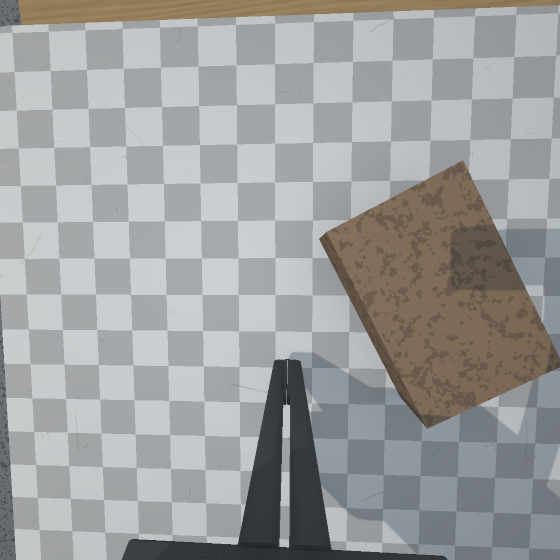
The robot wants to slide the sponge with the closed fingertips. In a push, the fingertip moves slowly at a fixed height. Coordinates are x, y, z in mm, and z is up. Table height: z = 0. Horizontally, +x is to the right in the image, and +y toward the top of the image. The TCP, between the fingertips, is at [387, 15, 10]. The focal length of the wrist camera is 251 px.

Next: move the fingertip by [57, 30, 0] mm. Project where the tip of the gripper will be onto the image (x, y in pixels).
[400, 305]

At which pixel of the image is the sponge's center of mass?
[427, 294]

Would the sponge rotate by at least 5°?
No

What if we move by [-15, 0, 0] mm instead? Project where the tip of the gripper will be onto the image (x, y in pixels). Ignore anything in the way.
[257, 362]

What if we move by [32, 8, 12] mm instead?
[355, 357]

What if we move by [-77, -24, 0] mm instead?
[142, 405]
